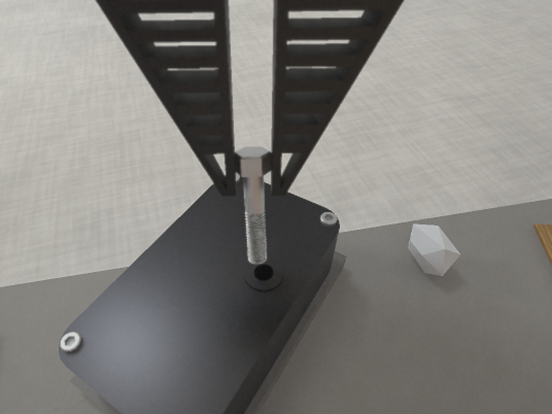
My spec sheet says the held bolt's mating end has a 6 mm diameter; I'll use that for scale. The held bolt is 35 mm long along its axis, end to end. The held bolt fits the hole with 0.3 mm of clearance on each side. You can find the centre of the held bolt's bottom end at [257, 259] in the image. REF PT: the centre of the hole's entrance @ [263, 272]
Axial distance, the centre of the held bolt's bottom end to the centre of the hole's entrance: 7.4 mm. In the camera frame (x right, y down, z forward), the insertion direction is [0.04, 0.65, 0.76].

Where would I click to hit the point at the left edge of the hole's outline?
[253, 272]
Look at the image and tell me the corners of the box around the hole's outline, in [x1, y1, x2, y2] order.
[253, 264, 273, 280]
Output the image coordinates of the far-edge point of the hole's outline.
[263, 264]
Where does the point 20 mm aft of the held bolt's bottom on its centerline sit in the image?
[254, 202]
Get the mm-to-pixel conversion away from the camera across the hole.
2.6
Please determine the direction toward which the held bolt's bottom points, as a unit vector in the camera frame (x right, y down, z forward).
[0.05, 0.87, 0.49]
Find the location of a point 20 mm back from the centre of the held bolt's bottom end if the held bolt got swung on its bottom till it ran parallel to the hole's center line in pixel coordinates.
[255, 217]
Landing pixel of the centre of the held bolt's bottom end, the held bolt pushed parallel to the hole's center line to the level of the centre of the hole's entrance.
[258, 271]
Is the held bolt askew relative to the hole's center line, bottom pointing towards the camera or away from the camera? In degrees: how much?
Towards, 20 deg
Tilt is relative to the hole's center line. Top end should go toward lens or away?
toward
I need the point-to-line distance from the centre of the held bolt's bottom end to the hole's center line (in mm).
2 mm
